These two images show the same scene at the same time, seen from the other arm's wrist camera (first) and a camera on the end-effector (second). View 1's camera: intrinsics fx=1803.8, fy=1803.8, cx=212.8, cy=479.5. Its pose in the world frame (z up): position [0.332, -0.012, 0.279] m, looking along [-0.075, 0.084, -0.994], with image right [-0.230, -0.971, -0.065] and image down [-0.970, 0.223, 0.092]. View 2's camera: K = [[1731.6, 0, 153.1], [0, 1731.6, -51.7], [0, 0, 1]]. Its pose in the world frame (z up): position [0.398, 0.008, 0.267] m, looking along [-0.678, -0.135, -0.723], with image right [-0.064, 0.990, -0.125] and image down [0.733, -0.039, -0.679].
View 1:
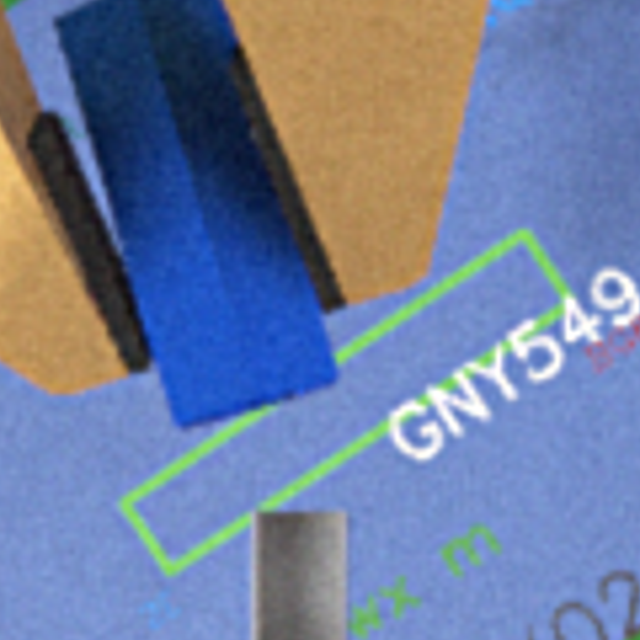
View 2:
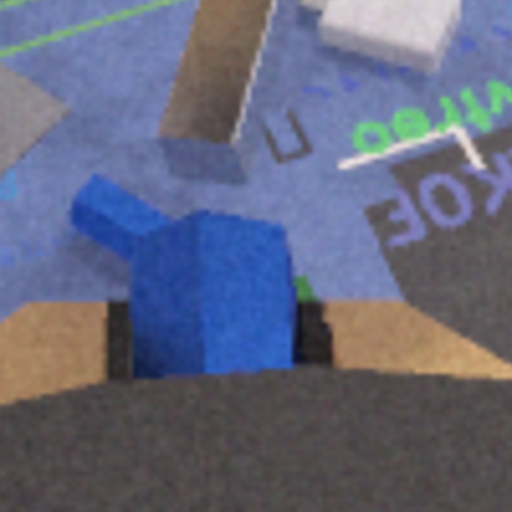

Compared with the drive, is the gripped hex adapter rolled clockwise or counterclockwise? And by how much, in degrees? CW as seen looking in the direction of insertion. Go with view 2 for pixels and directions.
clockwise, 2°

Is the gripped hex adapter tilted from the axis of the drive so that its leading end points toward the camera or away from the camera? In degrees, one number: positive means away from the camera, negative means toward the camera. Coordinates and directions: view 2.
6

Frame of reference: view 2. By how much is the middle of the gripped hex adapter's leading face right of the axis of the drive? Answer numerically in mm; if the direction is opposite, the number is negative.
2.7

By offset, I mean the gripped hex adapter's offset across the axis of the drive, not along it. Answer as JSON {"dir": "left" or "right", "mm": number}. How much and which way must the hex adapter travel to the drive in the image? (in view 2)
{"dir": "left", "mm": 2.7}

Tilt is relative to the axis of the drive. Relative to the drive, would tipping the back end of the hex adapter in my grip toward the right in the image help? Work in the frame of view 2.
No

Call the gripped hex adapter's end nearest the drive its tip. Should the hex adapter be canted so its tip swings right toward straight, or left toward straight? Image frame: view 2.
Right
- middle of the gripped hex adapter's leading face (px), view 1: (258, 407)
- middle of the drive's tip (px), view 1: (298, 510)
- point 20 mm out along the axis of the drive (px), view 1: (297, 210)
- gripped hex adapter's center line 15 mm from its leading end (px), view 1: (194, 192)
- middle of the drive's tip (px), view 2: (202, 161)
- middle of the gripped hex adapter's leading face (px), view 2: (213, 251)
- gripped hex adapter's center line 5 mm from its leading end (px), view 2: (215, 312)
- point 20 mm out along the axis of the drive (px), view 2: (130, 405)
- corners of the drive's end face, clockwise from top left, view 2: (154, 134), (234, 145), (249, 187), (171, 177)
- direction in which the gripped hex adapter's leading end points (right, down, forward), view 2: [-0.01, -0.78, 0.63]
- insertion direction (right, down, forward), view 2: [0.27, -0.79, 0.55]
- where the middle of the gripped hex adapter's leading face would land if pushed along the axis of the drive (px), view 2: (236, 170)
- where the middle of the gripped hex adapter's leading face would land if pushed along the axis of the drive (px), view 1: (258, 510)
